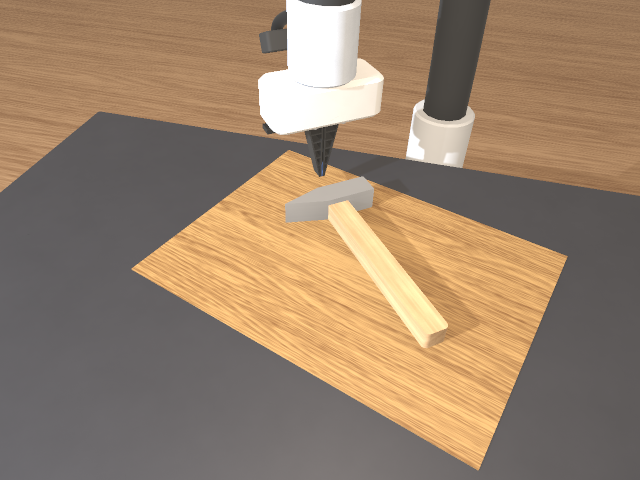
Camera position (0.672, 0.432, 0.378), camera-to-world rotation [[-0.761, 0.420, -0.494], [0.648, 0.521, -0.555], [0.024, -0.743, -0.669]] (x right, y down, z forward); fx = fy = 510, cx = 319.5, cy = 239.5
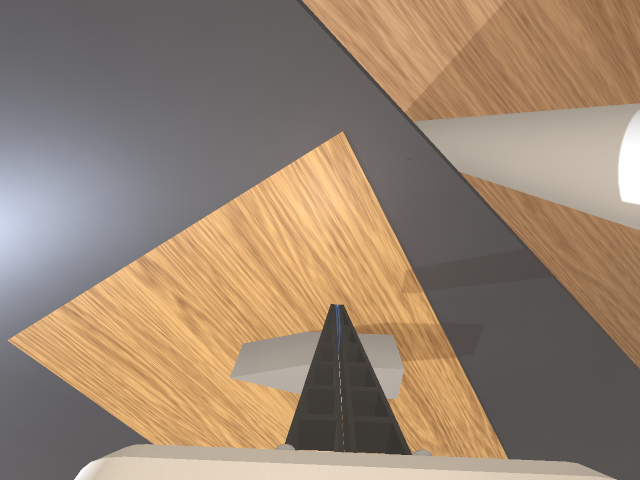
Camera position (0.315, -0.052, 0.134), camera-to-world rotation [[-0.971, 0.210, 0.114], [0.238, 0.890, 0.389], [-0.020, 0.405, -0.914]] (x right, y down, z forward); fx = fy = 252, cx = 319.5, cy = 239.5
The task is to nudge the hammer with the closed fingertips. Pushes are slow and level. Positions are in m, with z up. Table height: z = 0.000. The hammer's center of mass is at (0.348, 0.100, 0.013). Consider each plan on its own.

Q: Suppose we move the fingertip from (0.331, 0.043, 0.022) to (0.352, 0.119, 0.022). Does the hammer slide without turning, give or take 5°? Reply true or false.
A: true

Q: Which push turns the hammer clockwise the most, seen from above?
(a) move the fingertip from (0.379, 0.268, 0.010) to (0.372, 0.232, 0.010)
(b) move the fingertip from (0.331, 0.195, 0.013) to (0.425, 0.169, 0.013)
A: (b)

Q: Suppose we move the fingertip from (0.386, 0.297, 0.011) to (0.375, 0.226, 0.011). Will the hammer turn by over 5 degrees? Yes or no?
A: No

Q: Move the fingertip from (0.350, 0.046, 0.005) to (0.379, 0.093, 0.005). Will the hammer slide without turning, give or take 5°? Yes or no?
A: No

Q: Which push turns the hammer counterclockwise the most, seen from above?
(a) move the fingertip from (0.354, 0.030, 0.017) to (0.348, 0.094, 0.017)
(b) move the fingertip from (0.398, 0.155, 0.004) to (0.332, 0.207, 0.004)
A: (b)

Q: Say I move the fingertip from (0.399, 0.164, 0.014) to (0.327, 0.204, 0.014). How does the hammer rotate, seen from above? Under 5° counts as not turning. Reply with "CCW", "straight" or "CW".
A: CCW

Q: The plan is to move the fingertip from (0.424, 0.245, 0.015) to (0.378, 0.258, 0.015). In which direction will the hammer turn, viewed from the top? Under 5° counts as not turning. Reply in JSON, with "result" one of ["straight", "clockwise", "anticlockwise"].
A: {"result": "anticlockwise"}

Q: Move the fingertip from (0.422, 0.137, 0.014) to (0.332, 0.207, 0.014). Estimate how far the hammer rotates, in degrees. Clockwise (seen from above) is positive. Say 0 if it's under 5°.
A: -33

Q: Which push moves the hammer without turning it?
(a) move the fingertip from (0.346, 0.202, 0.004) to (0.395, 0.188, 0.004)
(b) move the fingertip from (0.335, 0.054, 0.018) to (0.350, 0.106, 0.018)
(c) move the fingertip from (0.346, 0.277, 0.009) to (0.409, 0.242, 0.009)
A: (b)

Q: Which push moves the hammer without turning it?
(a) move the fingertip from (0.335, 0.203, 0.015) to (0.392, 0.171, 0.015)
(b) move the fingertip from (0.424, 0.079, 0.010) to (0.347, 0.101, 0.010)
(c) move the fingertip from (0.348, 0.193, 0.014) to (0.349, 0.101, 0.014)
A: (b)
